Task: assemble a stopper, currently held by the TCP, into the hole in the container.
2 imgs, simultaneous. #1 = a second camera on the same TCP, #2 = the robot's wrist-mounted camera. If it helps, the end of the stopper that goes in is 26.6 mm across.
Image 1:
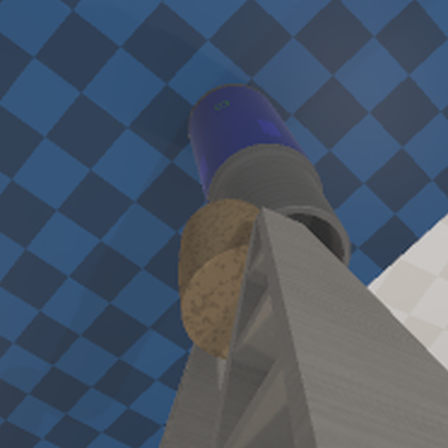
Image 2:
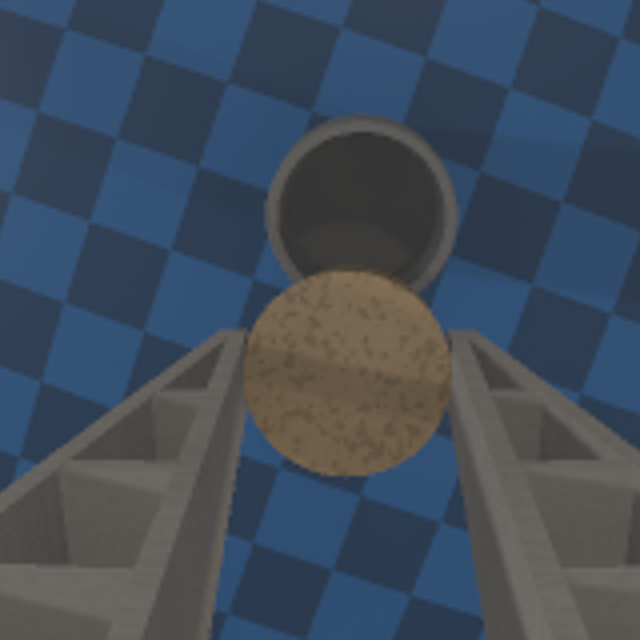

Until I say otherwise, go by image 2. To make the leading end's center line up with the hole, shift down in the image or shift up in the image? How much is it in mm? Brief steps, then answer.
Leading end at [357, 339], hole at [361, 216]
Gap along the axis ≈ 2.8 mm
Pushed straight in, it lands at [357, 336]
Its miss has a component of 119.9 px down in the image
Scale that way ≈ 6.14 px/mm
Offset = 119.9 / 6.14 = 19.5 mm
Answer: up, 19.5 mm

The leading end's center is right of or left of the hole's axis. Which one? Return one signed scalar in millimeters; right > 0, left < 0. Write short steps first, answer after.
Leading end at [357, 339], hole at [361, 216]
Gap along the axis ≈ 2.8 mm
Pushed straight in, it lands at [357, 336]
Its miss has a component of 4.3 px left
Scale that way ≈ 6.18 px/mm
Offset = 4.3 / 6.18 = 0.7 mm
Answer: -0.7

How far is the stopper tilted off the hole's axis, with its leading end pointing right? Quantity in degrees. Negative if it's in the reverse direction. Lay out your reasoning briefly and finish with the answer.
Leading end at [357, 339]
20 mm back along its center line: [350, 362]
If it were straight, that would be at [356, 363]
The difference has a component of 6.0 px left
At about 7.02 px/mm, that's 6.0 / 7.02 = 0.9 mm
Its rear end leans asin(0.9 / 20) = 3° that way, so its leading end points right
Answer: 3
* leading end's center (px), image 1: [226, 241]
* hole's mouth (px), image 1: [293, 260]
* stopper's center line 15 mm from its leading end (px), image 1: [237, 271]
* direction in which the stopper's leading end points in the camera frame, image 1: [-0.20, -0.56, 0.81]
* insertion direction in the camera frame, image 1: [-0.17, -0.59, 0.79]
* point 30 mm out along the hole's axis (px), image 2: [361, 230]
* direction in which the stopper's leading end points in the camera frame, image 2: [0.06, -0.12, 0.99]
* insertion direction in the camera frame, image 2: [0.01, -0.13, 0.99]
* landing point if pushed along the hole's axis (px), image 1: [225, 235]

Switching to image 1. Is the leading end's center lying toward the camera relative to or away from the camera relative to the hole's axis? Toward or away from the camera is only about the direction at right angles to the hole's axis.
toward

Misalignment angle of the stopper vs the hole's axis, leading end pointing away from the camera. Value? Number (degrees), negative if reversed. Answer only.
2
